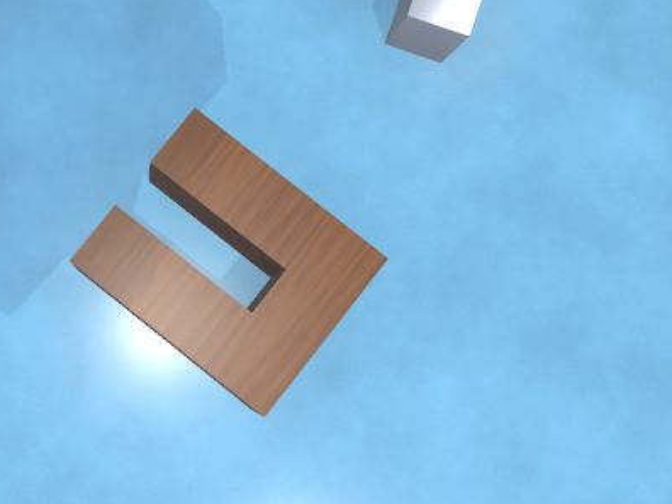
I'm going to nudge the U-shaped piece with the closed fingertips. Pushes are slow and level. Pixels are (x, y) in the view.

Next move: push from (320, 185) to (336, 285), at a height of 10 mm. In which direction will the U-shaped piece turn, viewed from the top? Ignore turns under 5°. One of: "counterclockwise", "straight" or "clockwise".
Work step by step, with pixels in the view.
In the view, it goes mostly down.
The center of mass is at (230, 269).
The push's line passes right of the center of mass.
Pushing down, right of the center of mass, turns it clockwise.
Answer: clockwise
